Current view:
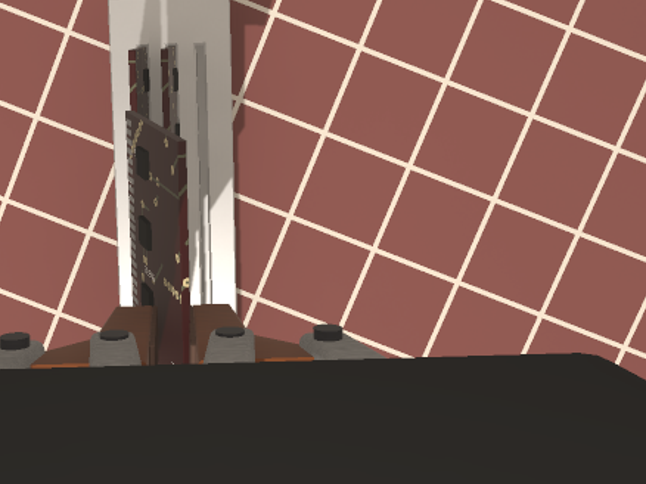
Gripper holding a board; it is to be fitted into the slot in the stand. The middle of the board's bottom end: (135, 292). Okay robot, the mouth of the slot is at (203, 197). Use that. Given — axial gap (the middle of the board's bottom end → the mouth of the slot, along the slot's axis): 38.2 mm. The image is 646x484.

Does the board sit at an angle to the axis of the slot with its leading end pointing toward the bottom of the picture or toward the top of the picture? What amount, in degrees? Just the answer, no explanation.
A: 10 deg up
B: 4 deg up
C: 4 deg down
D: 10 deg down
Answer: B
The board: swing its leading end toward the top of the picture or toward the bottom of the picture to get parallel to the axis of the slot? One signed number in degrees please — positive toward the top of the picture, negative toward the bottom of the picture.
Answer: -4
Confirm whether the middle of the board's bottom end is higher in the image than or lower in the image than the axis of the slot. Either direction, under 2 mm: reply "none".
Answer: lower
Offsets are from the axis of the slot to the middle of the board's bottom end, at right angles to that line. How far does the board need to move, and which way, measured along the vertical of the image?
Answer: 12.2 mm toward the top
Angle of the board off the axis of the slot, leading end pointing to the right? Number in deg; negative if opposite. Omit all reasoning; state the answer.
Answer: -23
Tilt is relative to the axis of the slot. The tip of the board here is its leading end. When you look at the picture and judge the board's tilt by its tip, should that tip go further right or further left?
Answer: The tip should go further right.
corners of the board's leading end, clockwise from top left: (125, 119), (132, 118), (144, 450), (138, 452)
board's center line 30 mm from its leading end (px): (184, 354)
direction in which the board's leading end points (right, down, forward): [-0.37, -0.16, 0.92]
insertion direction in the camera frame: [0.03, -0.10, 0.99]
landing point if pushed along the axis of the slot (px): (151, 243)
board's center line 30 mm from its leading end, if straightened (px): (117, 348)
